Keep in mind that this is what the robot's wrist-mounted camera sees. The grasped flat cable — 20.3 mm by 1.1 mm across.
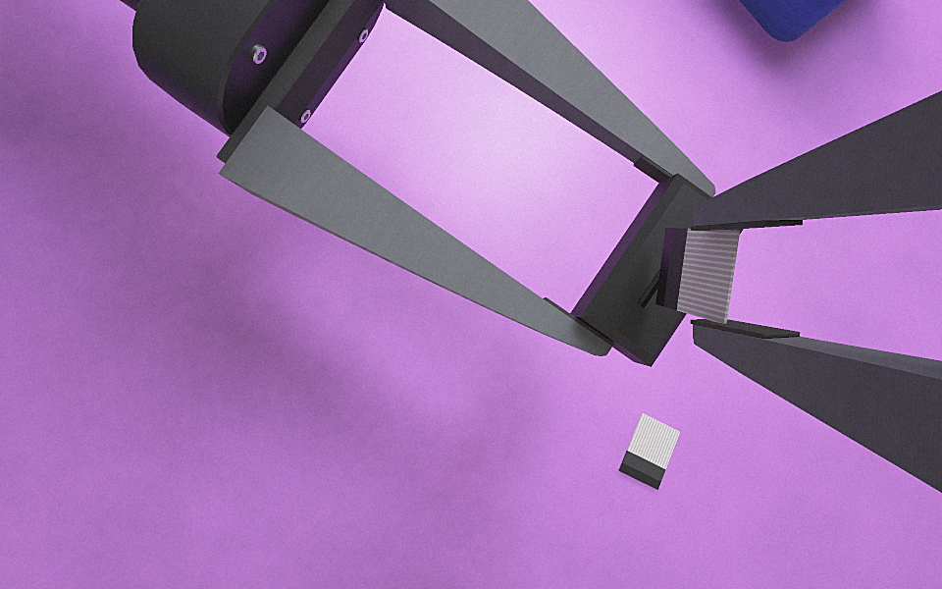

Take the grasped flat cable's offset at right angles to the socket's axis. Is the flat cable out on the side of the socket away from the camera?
No

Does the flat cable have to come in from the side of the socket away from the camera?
No

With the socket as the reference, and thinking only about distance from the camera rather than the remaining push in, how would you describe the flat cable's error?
Closer to the camera than the target

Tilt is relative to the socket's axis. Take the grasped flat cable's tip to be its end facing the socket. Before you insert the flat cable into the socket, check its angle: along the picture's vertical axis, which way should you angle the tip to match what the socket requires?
Down

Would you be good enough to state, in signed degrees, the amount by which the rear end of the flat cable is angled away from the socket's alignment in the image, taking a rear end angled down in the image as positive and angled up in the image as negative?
+9.7°

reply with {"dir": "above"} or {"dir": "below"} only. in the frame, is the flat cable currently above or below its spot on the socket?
{"dir": "above"}

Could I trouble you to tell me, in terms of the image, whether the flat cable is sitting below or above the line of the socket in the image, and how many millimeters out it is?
Above, 2.0 mm

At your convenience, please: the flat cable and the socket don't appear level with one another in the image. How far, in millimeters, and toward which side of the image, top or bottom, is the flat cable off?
Toward the top, 2.0 mm

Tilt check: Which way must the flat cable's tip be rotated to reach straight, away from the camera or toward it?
The tip must be rotated 5.4° away from the camera.

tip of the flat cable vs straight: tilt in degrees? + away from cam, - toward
-5.4°

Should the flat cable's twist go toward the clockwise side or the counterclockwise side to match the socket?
clockwise

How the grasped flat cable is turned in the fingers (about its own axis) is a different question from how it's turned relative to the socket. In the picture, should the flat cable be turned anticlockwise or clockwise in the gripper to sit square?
anticlockwise

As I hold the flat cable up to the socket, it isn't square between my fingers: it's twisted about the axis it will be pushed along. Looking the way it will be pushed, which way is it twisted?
Clockwise
